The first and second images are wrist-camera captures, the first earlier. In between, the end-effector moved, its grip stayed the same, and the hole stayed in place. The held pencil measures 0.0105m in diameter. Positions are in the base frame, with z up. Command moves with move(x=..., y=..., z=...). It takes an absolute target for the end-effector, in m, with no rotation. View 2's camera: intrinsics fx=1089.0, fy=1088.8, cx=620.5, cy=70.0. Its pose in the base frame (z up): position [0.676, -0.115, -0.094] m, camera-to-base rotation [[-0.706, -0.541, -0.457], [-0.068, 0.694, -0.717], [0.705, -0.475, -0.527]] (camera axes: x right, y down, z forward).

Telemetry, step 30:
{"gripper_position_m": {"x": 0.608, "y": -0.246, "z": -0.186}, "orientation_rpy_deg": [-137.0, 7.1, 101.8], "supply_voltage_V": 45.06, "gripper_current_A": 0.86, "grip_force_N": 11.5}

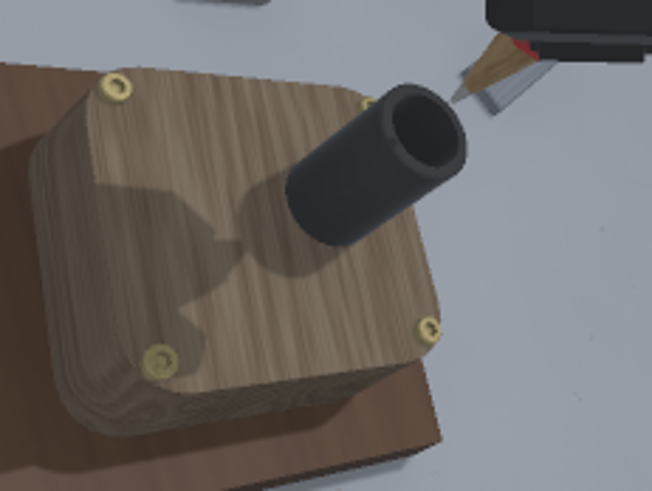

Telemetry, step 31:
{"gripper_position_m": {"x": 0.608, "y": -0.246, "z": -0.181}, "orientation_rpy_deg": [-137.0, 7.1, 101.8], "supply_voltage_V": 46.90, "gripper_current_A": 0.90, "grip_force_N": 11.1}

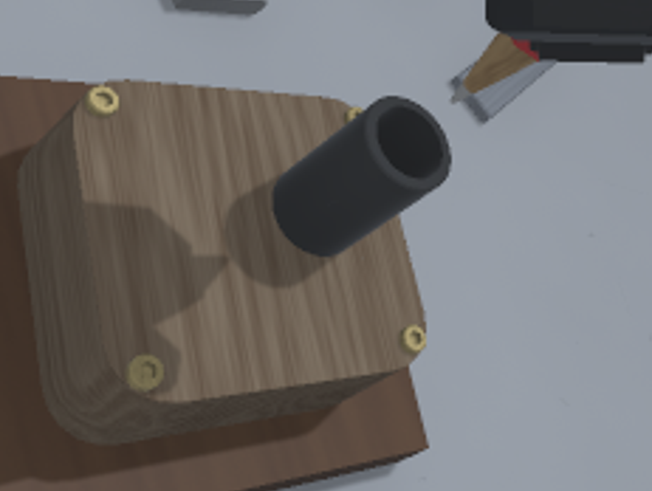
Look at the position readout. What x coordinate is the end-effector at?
0.608
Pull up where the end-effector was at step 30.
{"x": 0.608, "y": -0.246, "z": -0.186}
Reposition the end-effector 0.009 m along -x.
move(x=0.599, y=-0.246, z=-0.181)
